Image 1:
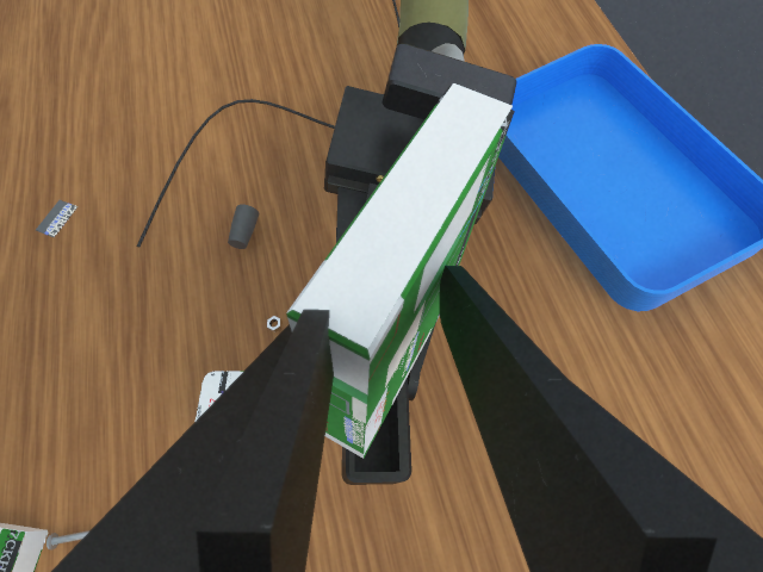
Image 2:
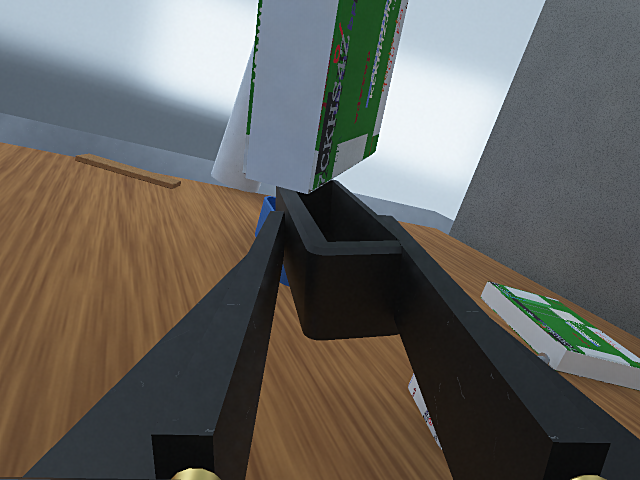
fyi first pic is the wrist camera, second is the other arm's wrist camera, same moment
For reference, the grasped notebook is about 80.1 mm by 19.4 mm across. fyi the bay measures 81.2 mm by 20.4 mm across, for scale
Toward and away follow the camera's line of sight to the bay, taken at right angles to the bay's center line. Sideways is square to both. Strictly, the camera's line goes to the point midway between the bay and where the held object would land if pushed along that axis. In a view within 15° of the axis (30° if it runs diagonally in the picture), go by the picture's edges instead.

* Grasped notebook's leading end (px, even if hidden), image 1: (388, 367)
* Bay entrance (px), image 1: (375, 381)
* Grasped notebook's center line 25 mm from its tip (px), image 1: (391, 347)
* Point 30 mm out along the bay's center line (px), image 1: (385, 365)
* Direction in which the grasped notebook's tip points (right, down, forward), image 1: [-0.04, 0.48, 0.88]
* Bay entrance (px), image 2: (330, 202)
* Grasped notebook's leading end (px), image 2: (324, 163)
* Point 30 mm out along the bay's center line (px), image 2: (336, 116)
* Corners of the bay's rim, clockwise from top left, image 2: (288, 180), (332, 180), (399, 240), (327, 241)
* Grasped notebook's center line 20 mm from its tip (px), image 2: (335, 102)
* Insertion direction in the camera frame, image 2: [-0.05, 0.94, 0.34]
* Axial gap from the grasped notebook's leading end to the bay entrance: 14.8 mm
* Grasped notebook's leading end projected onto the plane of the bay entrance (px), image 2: (322, 205)
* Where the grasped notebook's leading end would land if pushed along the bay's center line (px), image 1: (383, 375)
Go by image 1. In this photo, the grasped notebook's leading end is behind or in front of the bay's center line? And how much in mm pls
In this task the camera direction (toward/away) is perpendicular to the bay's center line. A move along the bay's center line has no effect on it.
4.5 mm behind
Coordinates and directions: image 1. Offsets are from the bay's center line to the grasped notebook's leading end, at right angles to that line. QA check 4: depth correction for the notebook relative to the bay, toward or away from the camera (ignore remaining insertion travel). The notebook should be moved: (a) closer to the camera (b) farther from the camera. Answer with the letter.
a
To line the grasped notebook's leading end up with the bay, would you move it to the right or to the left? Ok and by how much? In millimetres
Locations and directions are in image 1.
1.6 mm left
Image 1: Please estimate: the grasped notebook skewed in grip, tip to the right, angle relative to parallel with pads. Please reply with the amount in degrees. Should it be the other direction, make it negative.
0
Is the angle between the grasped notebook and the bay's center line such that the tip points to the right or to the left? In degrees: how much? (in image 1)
7° right
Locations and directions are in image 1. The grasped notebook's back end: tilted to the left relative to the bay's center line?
Yes
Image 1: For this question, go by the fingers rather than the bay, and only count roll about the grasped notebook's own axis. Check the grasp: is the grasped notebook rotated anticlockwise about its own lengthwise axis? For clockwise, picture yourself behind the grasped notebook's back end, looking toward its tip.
No
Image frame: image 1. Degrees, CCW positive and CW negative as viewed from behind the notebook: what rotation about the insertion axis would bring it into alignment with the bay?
30°
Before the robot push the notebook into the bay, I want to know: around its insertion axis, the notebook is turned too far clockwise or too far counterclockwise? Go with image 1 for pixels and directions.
Too far clockwise
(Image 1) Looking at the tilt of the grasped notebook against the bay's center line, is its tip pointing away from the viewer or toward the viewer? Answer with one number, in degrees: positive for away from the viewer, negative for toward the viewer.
0
